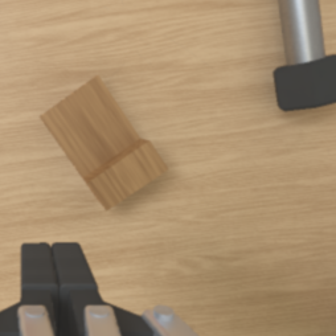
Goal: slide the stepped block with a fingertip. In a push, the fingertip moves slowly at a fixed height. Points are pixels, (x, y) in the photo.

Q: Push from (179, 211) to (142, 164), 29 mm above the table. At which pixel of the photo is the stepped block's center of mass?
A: (106, 151)

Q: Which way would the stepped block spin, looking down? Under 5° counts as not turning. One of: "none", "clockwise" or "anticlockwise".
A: anticlockwise
